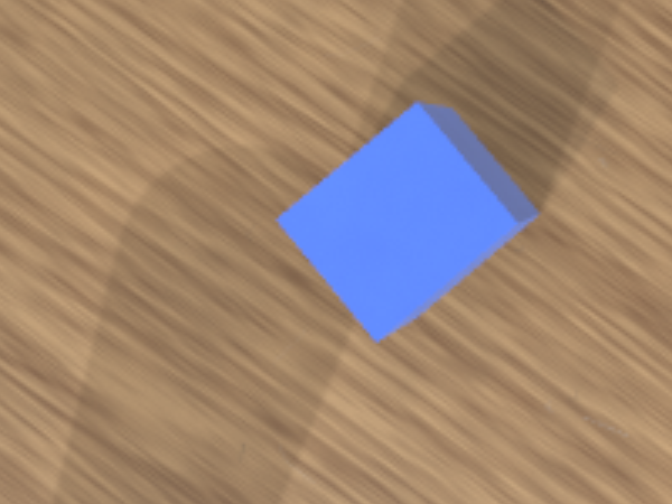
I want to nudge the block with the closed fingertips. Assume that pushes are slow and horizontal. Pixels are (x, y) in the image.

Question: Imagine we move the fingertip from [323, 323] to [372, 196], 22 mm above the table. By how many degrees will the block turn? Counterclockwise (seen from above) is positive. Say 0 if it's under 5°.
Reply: -38
